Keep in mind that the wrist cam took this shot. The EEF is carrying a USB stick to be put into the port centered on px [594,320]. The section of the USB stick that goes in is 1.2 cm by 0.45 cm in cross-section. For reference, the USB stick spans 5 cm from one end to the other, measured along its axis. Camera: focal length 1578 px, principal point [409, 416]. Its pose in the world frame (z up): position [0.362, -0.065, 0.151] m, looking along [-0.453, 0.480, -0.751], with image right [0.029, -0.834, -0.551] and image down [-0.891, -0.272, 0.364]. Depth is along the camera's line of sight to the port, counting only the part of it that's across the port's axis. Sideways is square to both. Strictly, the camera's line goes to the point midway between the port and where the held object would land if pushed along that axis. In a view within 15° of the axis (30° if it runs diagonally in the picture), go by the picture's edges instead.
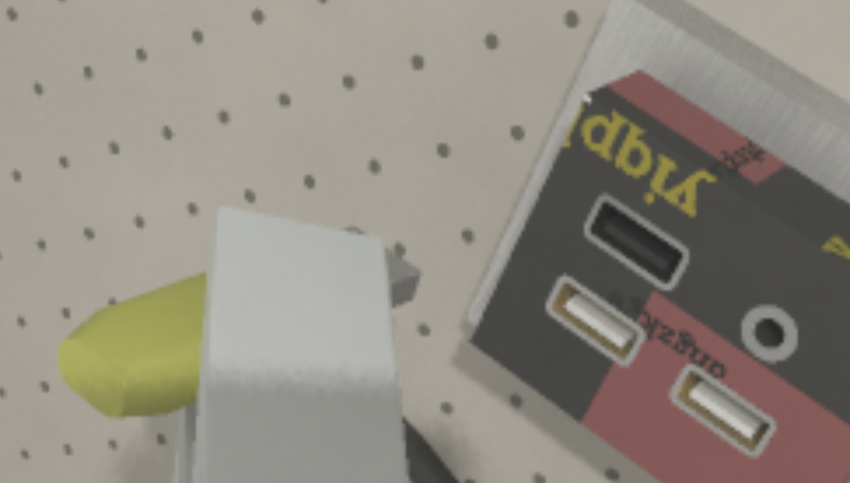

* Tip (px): [383, 262]
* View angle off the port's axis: 34 deg
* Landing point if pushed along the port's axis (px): [454, 225]

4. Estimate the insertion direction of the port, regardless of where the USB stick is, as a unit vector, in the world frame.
[0.00, 0.00, -1.00]

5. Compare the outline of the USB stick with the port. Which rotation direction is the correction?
Clockwise

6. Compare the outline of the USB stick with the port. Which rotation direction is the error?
Counterclockwise

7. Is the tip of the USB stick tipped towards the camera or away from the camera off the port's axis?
Towards

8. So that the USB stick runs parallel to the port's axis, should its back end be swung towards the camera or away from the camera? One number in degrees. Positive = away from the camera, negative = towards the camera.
-2

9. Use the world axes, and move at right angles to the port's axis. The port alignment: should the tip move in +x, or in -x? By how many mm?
-x, 8.2 mm

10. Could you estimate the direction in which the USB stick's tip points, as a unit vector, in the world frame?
[-0.03, -0.08, -1.00]

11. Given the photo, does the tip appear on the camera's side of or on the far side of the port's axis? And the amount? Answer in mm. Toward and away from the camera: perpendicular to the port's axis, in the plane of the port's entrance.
Far side, 12.0 mm

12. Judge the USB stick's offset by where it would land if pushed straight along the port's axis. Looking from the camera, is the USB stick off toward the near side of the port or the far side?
Far side

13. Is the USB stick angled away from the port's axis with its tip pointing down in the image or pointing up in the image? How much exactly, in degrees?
Down, 4 deg

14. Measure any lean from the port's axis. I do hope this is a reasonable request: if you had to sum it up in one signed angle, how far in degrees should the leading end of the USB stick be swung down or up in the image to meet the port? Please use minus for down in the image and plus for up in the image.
+4°
